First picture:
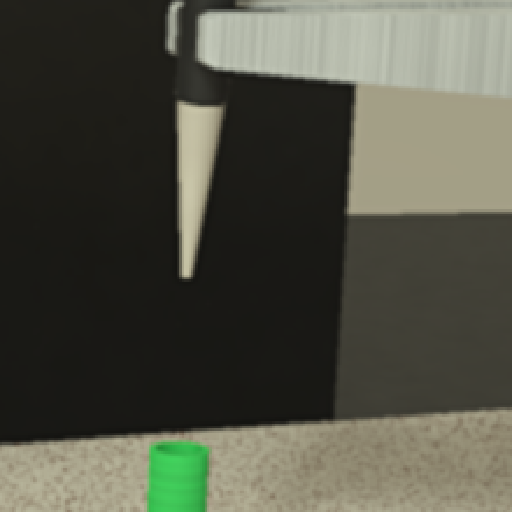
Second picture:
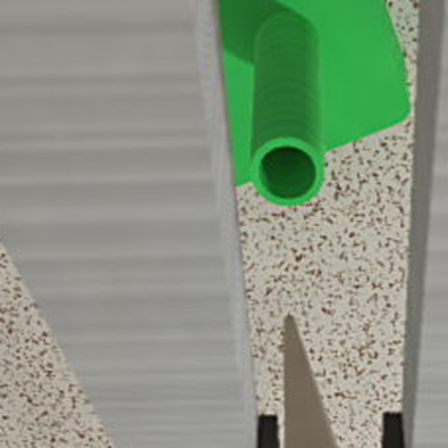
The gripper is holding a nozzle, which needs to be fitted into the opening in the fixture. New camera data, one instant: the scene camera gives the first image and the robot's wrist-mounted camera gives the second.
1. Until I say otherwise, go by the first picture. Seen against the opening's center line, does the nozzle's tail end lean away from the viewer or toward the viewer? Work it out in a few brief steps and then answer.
If it were straight, the nozzle would be seen about 79° from end-on
It's seen about 73° from end-on
Its tail end leans 79 - 73 = 6° toward the viewer, so its tip points away from the viewer
Final answer: Toward

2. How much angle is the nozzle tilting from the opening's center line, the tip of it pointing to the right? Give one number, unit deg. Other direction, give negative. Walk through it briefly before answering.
Tip at (186, 275)
30 mm back along its center line: (197, 144)
If it were straight, that would be at (193, 141)
The difference has a component of 4.6 px to the right
At about 4.57 px/mm, that's 4.6 / 4.57 = 1.0 mm
Its tail end leans asin(1.0 / 30) = 2° that way, so its tip points to the left
Final answer: -2
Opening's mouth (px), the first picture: (179, 448)
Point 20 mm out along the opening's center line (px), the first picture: (183, 363)
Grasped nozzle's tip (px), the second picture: (289, 320)
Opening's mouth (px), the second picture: (287, 173)
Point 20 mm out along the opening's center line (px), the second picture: (287, 240)
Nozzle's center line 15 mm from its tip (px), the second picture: (299, 383)
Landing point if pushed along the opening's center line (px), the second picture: (289, 175)
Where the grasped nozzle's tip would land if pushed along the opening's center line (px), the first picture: (177, 449)

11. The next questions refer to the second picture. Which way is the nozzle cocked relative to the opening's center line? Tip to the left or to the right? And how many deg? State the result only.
7 degrees left

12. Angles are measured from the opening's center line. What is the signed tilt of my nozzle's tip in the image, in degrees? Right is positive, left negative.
-7°
